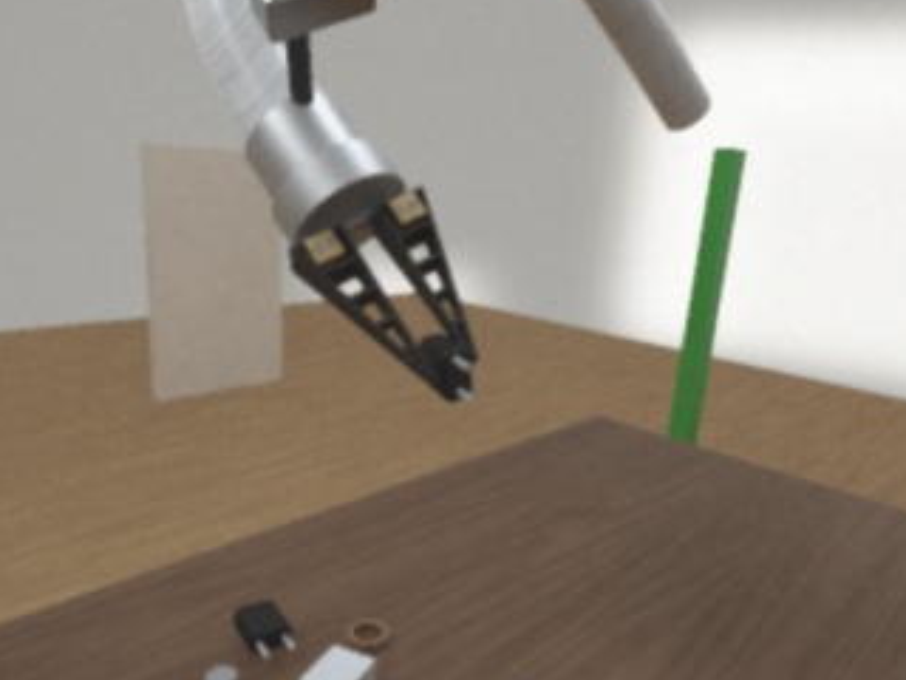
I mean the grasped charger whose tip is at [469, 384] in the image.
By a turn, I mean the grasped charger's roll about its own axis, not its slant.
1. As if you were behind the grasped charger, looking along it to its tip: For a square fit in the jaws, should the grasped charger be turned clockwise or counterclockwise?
Clockwise
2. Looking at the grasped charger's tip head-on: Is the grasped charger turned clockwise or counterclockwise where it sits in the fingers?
Clockwise
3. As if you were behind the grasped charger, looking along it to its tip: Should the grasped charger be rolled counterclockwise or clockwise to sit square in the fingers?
Clockwise
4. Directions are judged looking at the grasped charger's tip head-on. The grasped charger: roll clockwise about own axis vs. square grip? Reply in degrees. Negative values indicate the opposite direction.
13
